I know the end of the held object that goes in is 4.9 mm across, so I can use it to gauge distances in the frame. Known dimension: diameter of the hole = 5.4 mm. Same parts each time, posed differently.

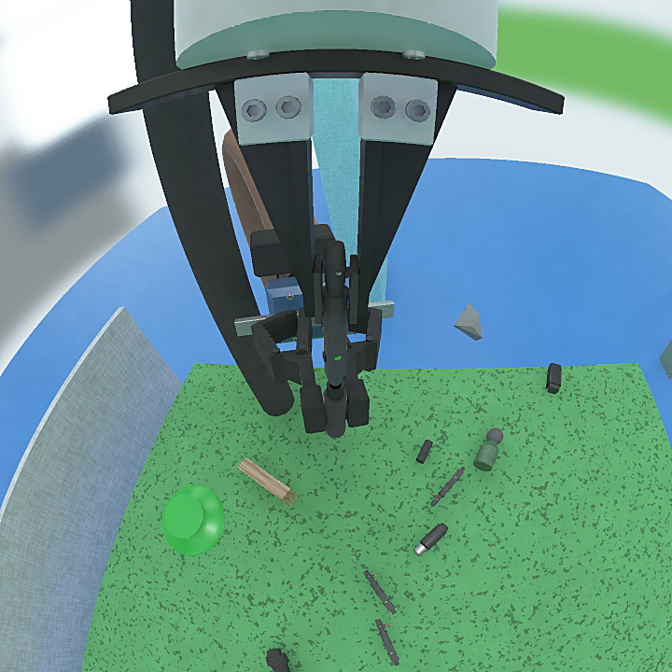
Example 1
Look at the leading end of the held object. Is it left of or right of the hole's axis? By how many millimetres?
0.0 mm

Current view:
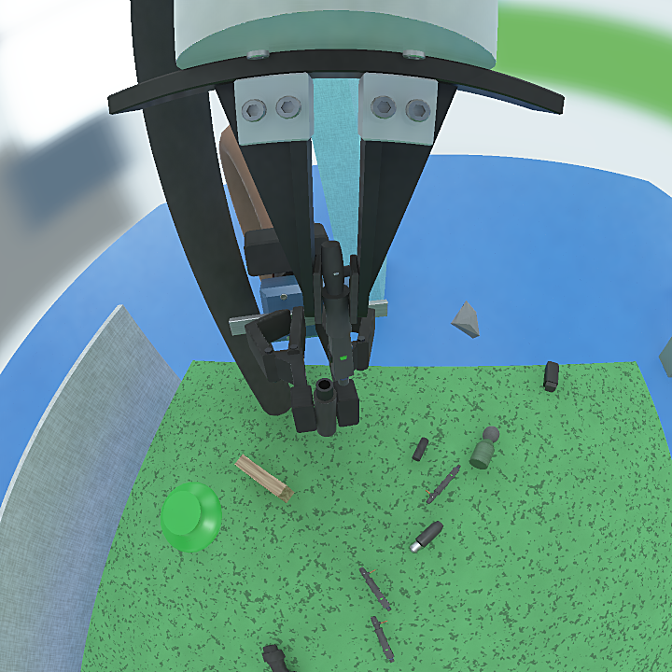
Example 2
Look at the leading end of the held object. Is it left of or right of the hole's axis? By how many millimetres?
right, 8.5 mm

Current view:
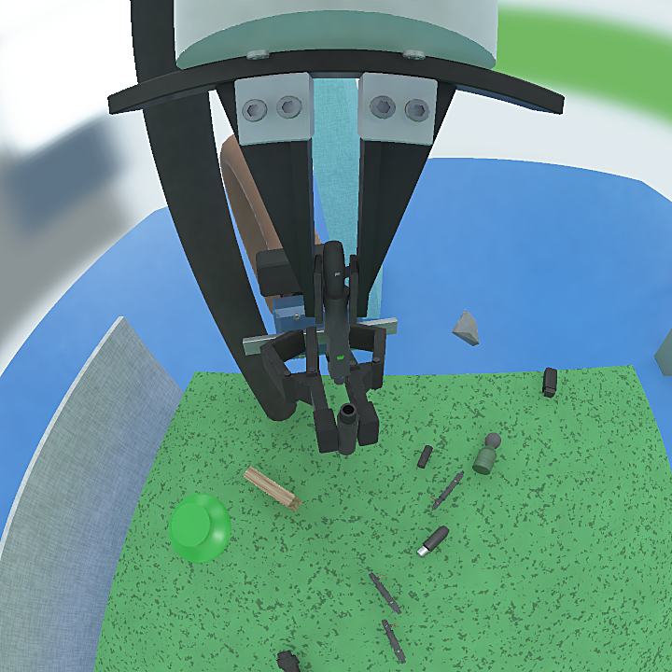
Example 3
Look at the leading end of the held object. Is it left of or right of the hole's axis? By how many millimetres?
left, 4.6 mm

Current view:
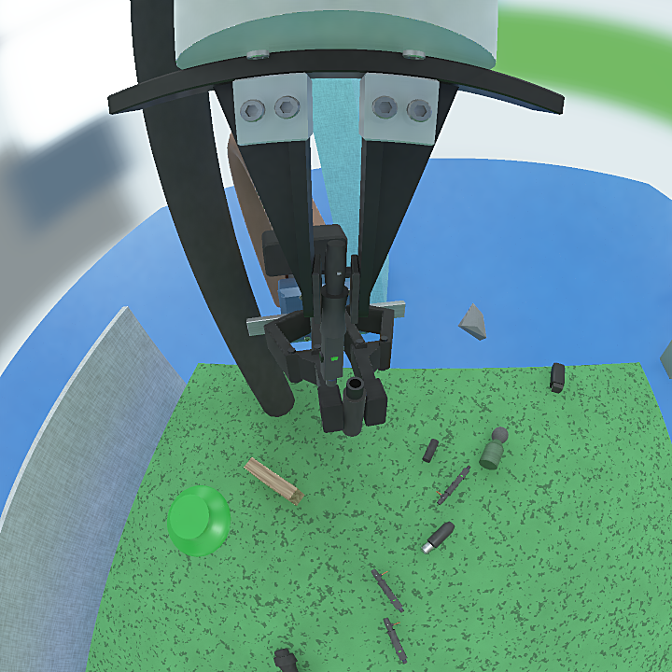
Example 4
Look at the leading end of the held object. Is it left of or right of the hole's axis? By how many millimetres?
left, 10.7 mm

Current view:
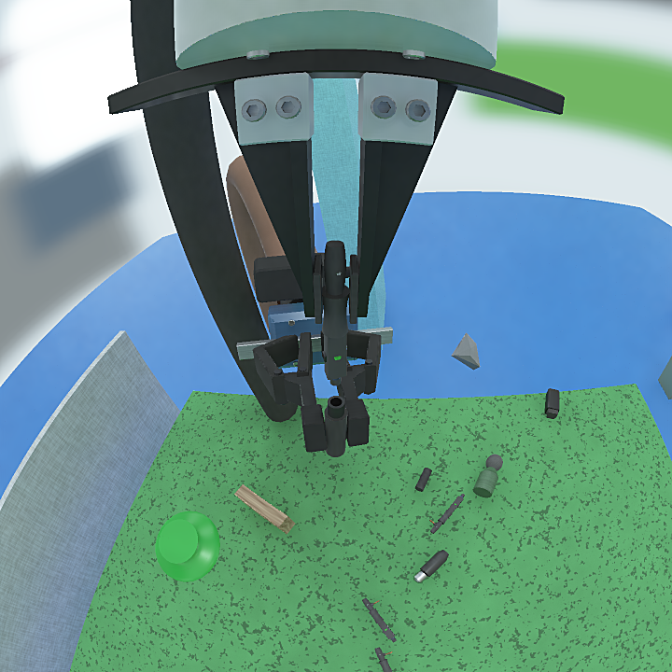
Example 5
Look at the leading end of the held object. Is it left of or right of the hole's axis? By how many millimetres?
left, 0.5 mm
